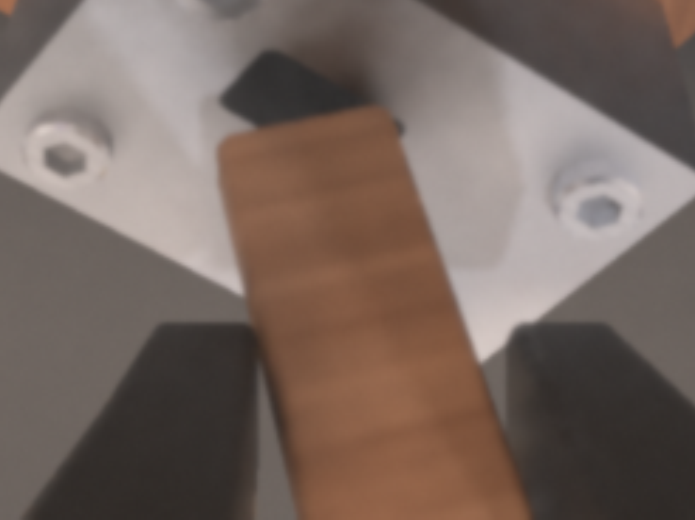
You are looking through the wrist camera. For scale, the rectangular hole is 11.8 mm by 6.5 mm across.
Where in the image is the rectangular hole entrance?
[312, 115]
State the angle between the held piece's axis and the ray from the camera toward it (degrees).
58 deg
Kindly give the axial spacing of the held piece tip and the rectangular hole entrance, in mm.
2.1 mm
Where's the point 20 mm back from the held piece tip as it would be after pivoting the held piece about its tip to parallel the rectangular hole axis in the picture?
[281, 408]
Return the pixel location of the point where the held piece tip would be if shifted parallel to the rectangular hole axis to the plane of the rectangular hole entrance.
[302, 117]
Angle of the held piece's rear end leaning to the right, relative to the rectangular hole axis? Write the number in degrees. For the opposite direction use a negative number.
+18
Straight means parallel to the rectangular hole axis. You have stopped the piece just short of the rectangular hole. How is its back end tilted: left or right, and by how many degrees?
Right, 18°
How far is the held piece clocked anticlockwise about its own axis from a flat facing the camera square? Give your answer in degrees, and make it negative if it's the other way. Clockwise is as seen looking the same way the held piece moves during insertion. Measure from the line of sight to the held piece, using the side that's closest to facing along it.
-10
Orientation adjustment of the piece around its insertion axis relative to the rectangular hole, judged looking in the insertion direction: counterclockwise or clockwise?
clockwise
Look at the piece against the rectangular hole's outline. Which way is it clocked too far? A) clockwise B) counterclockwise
B
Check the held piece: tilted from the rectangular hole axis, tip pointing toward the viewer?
Yes
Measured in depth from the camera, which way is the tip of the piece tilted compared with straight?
Toward the camera
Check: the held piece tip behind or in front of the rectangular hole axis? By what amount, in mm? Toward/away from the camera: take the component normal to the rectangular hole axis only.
Behind, 0.3 mm
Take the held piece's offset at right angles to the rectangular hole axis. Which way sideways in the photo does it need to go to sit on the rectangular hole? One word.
right
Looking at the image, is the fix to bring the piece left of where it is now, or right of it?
The fix is to bring it right.
